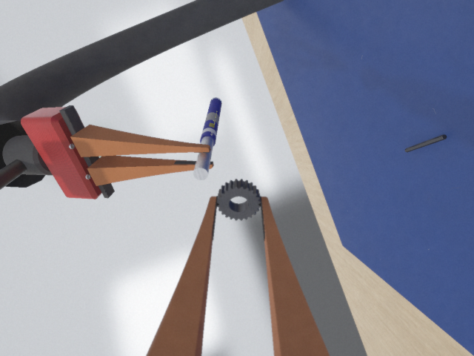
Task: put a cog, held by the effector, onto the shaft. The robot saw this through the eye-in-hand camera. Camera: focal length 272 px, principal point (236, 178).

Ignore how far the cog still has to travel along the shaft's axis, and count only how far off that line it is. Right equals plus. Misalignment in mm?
30 mm
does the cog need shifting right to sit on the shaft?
no
